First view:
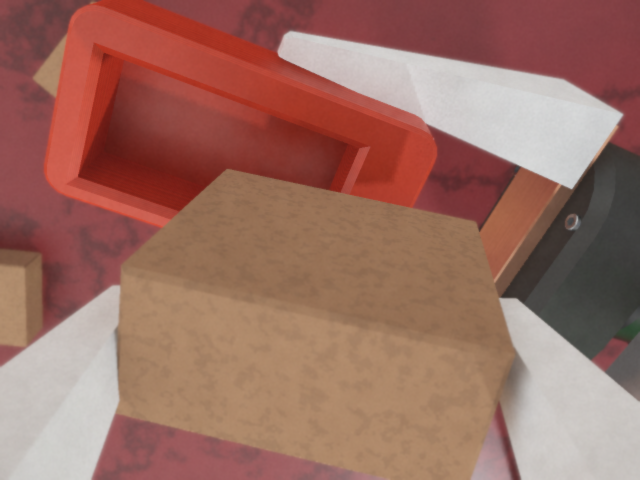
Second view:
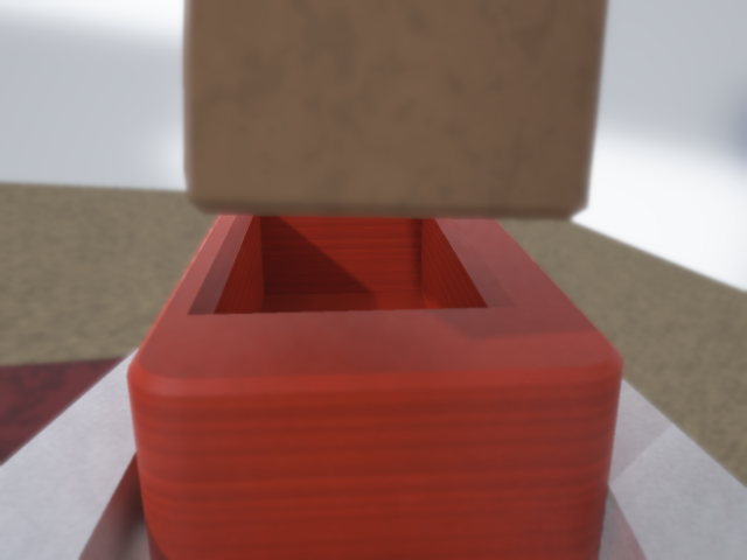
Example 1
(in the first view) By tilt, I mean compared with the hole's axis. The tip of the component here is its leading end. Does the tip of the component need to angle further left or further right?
Further left

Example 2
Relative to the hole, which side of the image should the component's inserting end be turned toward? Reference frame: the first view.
Left

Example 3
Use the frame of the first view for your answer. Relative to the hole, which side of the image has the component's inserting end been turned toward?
Right

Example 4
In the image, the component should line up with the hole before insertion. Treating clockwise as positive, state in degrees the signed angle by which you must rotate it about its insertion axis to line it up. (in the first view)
+11°

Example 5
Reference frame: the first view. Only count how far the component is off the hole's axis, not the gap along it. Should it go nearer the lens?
Yes

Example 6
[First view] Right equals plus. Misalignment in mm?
33.6 mm

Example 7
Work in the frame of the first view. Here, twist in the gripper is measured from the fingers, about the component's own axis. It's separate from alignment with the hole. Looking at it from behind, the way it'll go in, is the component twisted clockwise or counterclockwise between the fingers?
clockwise

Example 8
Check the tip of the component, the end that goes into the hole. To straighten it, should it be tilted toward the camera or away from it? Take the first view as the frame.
Toward the camera
